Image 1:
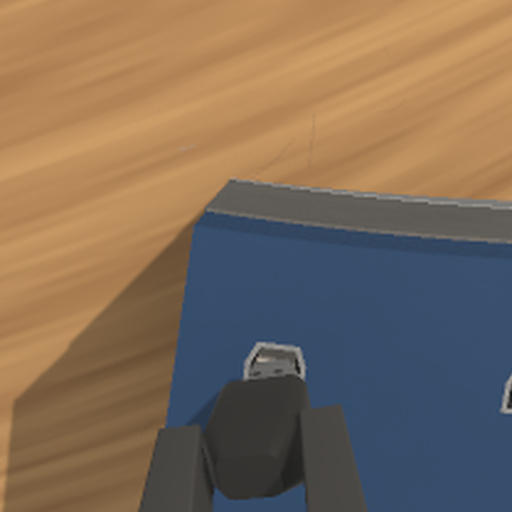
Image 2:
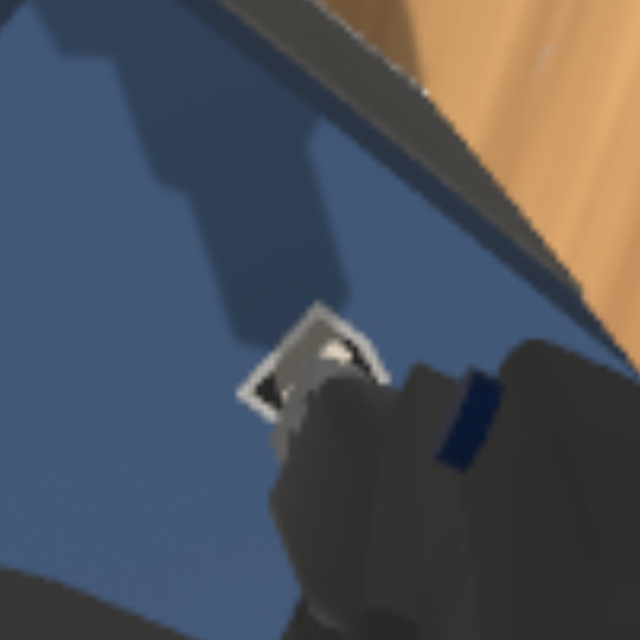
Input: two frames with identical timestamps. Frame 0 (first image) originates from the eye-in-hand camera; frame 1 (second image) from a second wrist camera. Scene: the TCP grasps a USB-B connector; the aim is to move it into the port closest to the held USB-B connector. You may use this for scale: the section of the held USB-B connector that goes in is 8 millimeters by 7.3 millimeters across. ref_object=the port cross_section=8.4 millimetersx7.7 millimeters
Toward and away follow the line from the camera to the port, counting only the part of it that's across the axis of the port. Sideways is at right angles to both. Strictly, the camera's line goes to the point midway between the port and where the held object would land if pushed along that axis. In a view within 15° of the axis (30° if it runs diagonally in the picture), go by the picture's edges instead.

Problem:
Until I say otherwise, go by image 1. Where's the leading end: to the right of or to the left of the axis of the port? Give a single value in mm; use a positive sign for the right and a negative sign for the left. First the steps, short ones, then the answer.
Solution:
Leading end at (274, 379), port at (274, 369)
Gap along the axis ≈ 5.0 mm
Pushed straight in, it lands at (275, 370)
Its miss has a component of 1.0 px to the right
Scale that way ≈ 5.94 px/mm
Offset = 1.0 / 5.94 = 0.2 mm
Answer: 0.2
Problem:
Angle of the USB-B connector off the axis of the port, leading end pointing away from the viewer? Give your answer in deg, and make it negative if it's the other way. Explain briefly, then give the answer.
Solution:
If it were straight, the USB-B connector would be seen about 19° from end-on
It's seen about 23° from end-on
Its back end leans 23 - 19 = 4° away from the viewer, so its leading end points toward the viewer
Answer: -4
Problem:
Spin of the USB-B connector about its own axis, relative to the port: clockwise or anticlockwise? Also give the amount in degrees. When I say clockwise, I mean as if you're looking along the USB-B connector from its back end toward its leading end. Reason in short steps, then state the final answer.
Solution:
Across its leading end, its midline runs from (250, 382) to (299, 376)
Matched to the port, that would run from (250, 375) to (299, 382)
So it's rolled about 18° anticlockwise
Answer: Anticlockwise, 18°
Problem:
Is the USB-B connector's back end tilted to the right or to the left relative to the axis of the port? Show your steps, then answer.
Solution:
Leading end at (274, 379)
30 mm back along its center line: (254, 461)
If it were straight, that would be at (267, 447)
The difference has a component of 11.6 px to the left
At about 7.67 px/mm, that's 11.6 / 7.67 = 1.5 mm
Its back end leans asin(1.5 / 30) = 3° that way, so its leading end points to the right
Answer: Left
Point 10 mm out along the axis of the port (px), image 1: (272, 388)
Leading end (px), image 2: (329, 407)
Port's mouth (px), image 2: (318, 380)
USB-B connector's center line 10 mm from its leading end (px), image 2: (353, 453)
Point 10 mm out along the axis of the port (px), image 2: (345, 434)
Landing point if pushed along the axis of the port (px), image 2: (316, 380)
